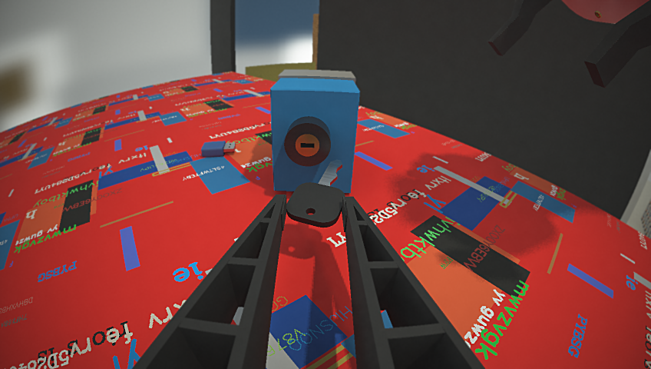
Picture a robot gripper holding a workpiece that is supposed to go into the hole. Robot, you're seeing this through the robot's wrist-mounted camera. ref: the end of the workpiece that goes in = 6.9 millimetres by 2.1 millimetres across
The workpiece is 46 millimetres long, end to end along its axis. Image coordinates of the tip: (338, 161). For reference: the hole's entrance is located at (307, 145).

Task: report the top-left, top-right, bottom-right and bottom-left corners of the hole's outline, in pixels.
(300, 142), (314, 143), (314, 147), (300, 147)

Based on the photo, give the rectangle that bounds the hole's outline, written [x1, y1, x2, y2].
[300, 142, 314, 147]

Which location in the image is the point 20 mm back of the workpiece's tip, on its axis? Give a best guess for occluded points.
(326, 184)

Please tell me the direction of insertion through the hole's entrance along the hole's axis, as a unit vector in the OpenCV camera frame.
[0.00, -0.50, 0.87]

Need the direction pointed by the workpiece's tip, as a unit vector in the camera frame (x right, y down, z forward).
[0.32, -0.60, 0.74]

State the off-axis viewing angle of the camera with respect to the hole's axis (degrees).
22

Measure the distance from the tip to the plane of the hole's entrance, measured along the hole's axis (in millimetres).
5

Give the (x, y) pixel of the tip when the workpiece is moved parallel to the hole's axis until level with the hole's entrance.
(338, 157)

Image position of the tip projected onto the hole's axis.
(306, 149)

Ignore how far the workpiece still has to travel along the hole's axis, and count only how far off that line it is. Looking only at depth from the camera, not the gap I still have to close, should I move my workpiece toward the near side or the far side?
Toward the near side.

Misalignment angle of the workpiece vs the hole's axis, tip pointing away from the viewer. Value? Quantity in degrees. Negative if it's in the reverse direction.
-9

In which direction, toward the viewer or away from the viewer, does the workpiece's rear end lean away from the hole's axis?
away

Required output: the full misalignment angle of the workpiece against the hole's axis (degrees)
21
